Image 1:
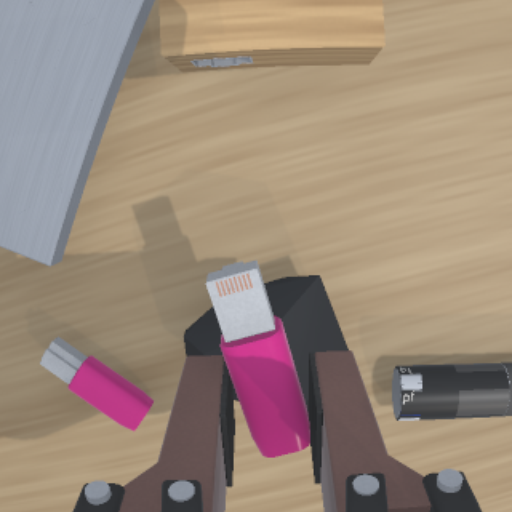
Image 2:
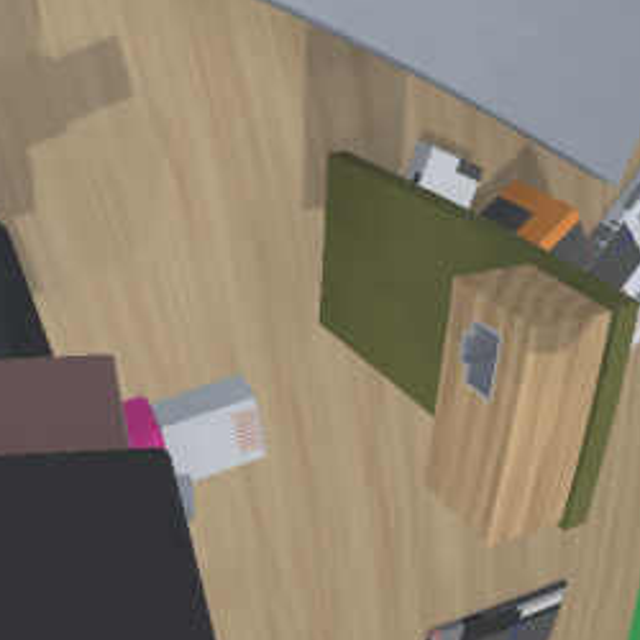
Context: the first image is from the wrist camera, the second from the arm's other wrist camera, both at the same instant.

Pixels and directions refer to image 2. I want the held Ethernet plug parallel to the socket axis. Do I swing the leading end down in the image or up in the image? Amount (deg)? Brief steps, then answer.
Leading end at (254, 415)
10 mm back along its center line: (192, 435)
If it were straight, that would be at (194, 428)
The difference has a component of 7.1 px down in the image
At about 6.65 px/mm, that's 7.1 / 6.65 = 1.1 mm
Its tail end leans asin(1.1 / 10) = 6° that way, so its leading end points up in the image
=> Down, 6°
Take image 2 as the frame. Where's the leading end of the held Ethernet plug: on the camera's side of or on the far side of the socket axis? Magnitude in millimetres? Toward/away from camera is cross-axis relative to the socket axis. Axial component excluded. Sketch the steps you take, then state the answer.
Image 2: leading end at (254, 415), socket at (482, 359)
Image 1: leading end at (231, 270), socket at (222, 61)
Let g be the gap along the axis, d the offset away from image 2's camera, and s the offset downward in image 2
s ≈ 0.6 mm
In image 2 it looks 35.6 mm out along the axis: 0.79 g + 0.62 d = 35.6
In image 1 it looks -0.2 mm across the axis (right is positive): 0.64 d + 0.77 s = -0.2
Solving: g = 45.9 mm, d = -1.0 mm
=> Camera's side, 1.0 mm
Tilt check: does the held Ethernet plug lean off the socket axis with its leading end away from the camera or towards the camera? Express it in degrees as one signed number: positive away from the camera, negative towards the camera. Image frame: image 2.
-14
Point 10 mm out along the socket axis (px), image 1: (224, 106)
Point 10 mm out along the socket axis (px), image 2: (438, 369)
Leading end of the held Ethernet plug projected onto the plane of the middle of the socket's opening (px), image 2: (486, 362)
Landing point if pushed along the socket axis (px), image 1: (221, 60)
